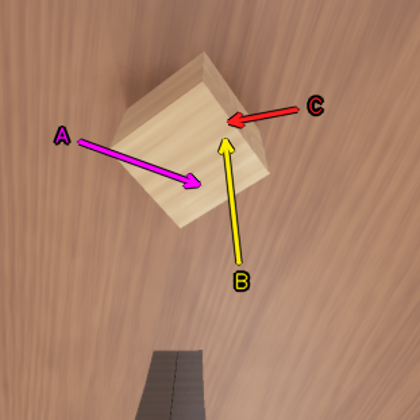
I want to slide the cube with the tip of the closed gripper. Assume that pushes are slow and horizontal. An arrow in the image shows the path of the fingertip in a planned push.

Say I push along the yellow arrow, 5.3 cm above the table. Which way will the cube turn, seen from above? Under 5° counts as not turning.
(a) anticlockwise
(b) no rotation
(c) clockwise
a
